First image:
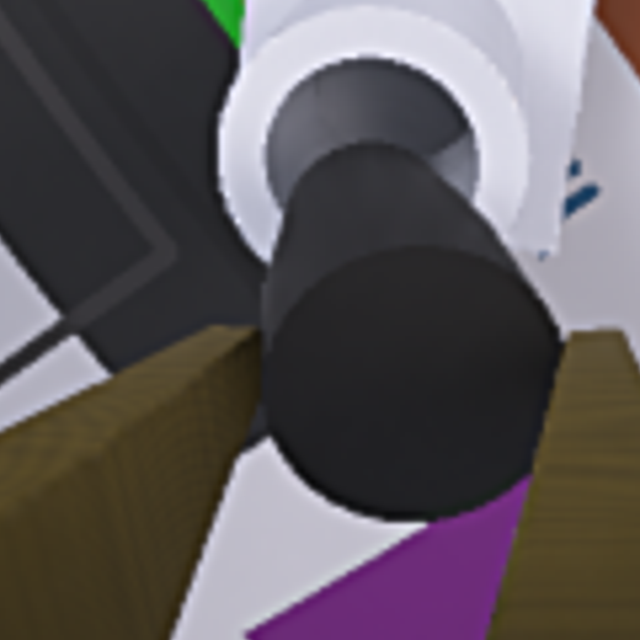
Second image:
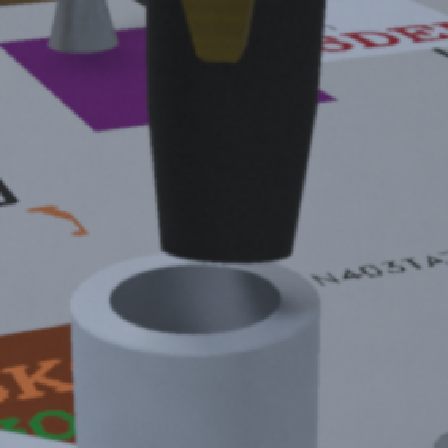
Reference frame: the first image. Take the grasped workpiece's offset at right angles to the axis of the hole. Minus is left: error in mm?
1.6 mm

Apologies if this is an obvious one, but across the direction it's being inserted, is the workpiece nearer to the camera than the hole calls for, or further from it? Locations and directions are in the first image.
further

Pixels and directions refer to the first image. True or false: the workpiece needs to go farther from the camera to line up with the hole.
False

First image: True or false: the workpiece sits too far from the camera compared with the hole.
True

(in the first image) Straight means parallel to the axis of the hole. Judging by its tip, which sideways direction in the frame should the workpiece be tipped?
Right
